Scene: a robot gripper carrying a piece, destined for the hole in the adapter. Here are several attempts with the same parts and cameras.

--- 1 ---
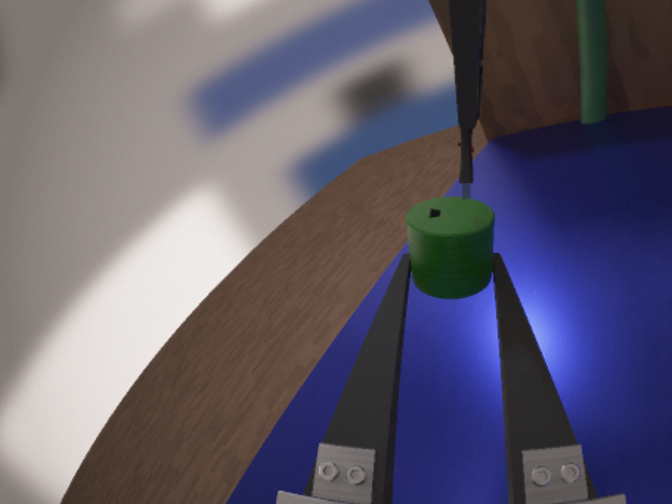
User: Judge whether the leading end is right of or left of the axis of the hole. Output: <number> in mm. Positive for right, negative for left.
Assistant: 12.1
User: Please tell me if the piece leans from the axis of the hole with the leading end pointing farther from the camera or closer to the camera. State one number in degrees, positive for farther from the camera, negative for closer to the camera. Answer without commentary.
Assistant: -1
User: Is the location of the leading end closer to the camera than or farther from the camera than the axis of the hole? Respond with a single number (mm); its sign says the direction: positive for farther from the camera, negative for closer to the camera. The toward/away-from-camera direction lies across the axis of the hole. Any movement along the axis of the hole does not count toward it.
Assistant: -0.8
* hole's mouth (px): [435, 213]
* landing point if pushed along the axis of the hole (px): [466, 213]

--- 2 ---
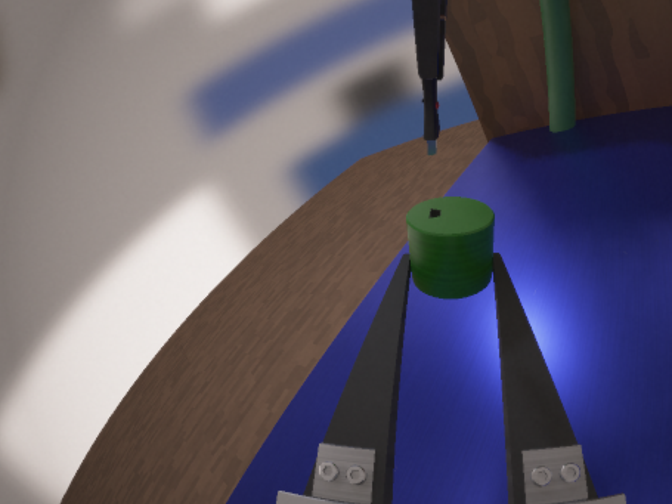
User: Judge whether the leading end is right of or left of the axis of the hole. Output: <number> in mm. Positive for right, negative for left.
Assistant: 0.1
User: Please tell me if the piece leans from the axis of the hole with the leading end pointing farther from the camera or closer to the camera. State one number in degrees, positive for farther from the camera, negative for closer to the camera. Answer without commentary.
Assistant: 9
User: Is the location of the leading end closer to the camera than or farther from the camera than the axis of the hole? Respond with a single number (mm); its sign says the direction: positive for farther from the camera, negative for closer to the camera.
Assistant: 4.8
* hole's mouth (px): [435, 213]
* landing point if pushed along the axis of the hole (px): [435, 208]

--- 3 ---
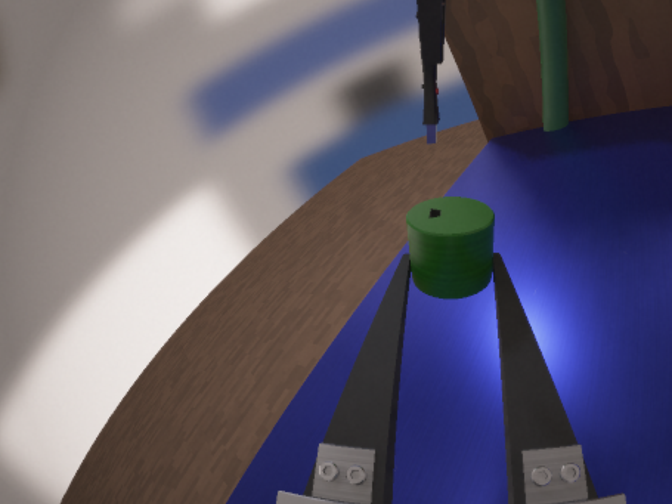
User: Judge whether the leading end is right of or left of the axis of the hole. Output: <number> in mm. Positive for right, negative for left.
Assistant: 0.0
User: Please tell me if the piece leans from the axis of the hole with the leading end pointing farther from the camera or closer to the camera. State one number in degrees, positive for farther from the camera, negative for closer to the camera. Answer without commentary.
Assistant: 0
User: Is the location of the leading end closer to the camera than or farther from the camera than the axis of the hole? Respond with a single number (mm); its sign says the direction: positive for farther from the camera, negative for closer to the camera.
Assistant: 0.0
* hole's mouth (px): [435, 213]
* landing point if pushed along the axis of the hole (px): [435, 213]

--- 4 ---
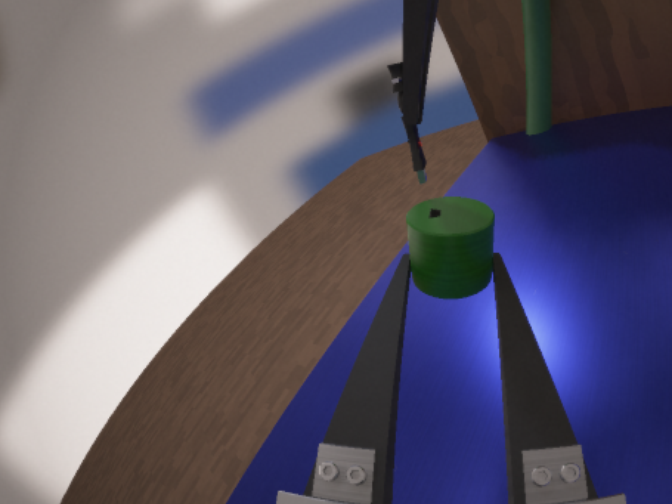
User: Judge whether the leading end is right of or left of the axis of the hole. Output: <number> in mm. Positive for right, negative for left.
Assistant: -4.2
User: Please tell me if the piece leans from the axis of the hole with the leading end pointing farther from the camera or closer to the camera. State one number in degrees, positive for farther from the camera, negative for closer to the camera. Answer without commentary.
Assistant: -1
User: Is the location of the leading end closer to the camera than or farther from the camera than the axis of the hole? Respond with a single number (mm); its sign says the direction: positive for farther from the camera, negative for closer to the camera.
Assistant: 32.5
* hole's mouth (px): [435, 213]
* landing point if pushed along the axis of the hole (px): [423, 184]

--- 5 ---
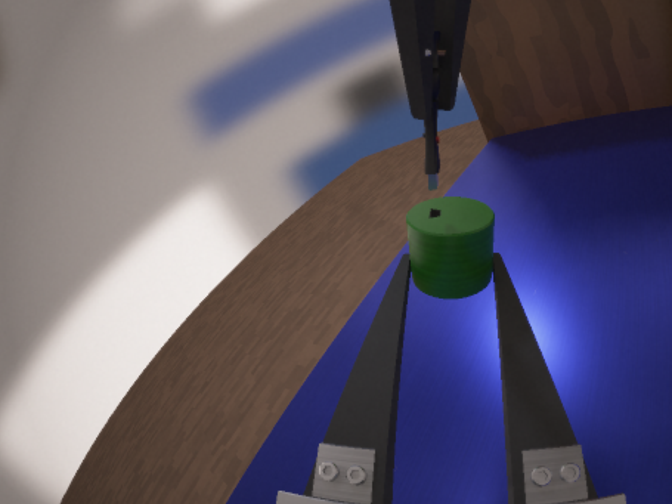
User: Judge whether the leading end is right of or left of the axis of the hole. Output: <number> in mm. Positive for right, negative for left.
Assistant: -0.2
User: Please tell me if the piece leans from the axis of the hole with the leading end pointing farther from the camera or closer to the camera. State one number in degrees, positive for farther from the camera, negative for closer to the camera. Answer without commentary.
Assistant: 0
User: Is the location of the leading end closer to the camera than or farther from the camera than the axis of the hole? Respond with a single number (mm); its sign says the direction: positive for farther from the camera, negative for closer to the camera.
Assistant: -0.2
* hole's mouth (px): [435, 213]
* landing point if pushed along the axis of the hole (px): [434, 213]

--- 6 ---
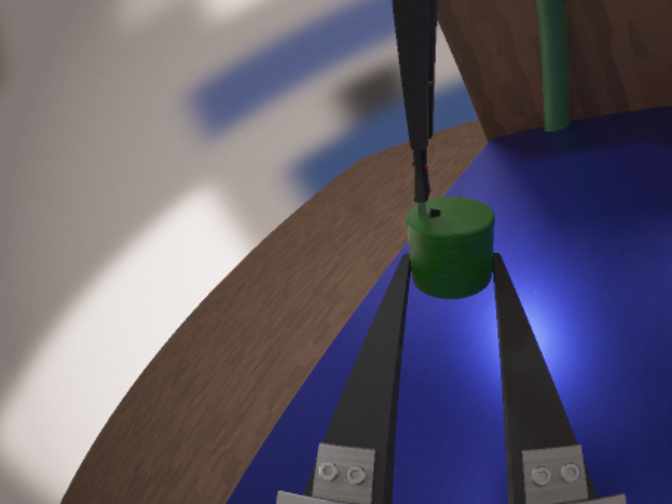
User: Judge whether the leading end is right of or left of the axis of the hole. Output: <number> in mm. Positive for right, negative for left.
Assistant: -4.5
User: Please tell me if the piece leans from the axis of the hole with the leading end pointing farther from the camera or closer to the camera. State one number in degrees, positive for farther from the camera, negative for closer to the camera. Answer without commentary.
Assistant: 0
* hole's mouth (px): [435, 213]
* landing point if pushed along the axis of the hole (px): [423, 213]

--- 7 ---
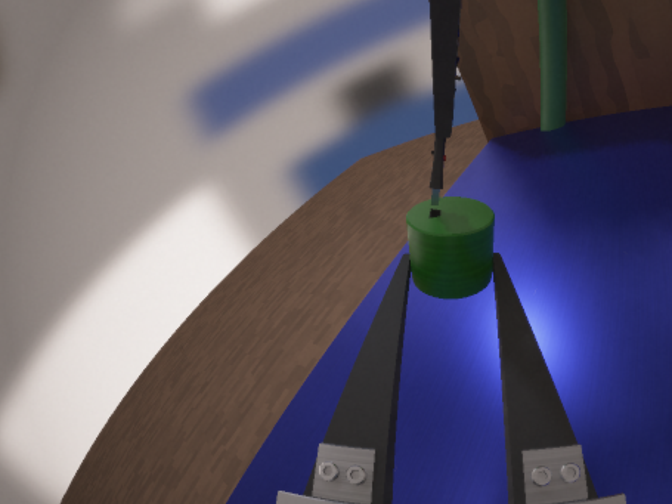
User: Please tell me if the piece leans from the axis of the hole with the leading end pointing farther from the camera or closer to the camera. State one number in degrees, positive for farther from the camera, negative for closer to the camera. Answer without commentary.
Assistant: -8
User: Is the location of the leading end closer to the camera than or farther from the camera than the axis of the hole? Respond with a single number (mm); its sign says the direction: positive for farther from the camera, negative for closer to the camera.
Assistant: 2.8
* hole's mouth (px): [435, 213]
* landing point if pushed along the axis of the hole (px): [435, 210]

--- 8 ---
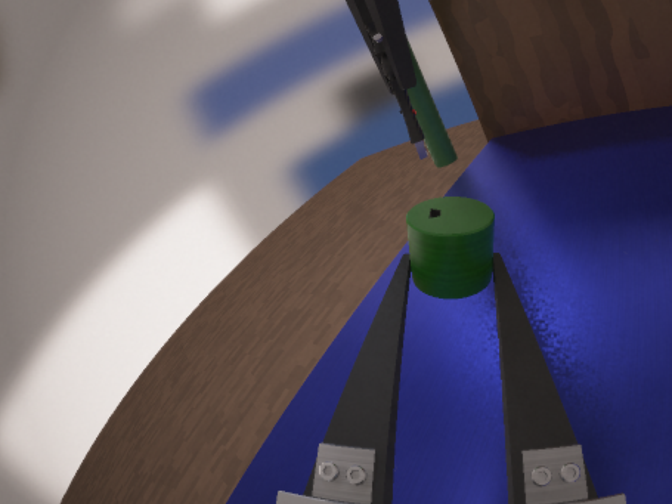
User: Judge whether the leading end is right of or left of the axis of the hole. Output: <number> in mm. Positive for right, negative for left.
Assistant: -3.2
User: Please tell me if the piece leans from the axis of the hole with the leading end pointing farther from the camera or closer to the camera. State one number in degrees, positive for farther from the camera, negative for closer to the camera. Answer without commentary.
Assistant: -4
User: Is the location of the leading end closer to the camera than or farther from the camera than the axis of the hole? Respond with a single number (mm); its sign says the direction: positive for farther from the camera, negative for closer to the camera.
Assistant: 11.8
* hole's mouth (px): [435, 213]
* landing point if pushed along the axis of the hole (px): [426, 201]
